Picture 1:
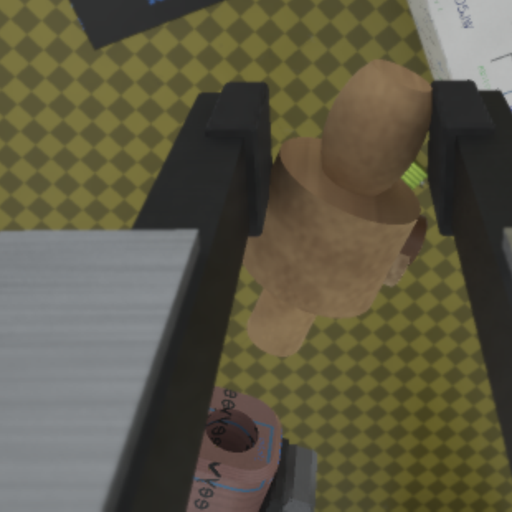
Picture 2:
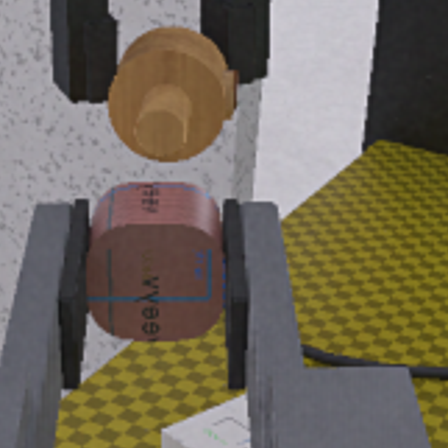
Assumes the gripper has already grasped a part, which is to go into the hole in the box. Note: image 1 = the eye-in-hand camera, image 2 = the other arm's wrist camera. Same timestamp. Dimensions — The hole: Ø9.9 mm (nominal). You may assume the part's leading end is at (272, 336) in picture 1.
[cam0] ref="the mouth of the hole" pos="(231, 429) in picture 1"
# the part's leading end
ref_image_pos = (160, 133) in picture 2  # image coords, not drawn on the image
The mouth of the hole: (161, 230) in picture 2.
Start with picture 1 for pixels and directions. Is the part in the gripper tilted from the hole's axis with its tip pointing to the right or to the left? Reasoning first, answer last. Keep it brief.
Tip at (272, 336)
30 mm back along its center line: (349, 181)
If it were straight, that would be at (336, 179)
The difference has a component of 13.1 px to the right
At about 6.85 px/mm, that's 13.1 / 6.85 = 1.9 mm
Its back end leans asin(1.9 / 30) = 4° that way, so its tip points to the left
=> left
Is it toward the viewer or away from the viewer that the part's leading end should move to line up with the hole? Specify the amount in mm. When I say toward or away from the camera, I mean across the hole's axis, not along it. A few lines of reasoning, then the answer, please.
Picture 1: tip at (272, 336), hole at (231, 429)
Picture 2: tip at (160, 133), hole at (161, 230)
Let g be the gap along the axis, d the offset away from picture 1's camera, and s the offset to the right in picture 1
s ≈ 0.5 mm
In picture 1 it looks 15.0 mm out along the axis: 0.72 g + 0.7 d = 15.0
In picture 2 it looks 17.3 mm out along the axis: 0.46 g - 0.88 d + 0.16 s = 17.3
Solving: g = 26.4 mm, d = -5.8 mm
=> 5.8 mm away
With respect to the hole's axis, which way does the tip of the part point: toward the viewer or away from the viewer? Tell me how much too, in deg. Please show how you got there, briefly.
Tip at (272, 336)
30 mm back along its center line: (349, 181)
If it were straight, that would be at (336, 179)
The difference has a component of 3.6 px away from the viewer
At about 2.98 px/mm, that's 3.6 / 2.98 = 1.2 mm
Its back end leans asin(1.2 / 30) = 2° that way, so its tip points toward the viewer
=> 2 degrees toward
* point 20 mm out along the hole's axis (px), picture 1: (266, 344)
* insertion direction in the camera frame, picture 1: [-0.34, 0.87, 0.37]
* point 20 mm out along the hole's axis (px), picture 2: (162, 178)
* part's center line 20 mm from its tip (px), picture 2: (168, 96)
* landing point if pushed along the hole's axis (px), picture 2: (158, 197)
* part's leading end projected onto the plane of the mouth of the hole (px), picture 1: (225, 454)
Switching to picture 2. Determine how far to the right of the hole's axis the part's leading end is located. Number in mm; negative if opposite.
-0.6
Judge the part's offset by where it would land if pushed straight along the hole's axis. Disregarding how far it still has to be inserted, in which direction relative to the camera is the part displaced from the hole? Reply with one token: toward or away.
toward
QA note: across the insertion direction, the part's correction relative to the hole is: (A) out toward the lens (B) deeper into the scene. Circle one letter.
B
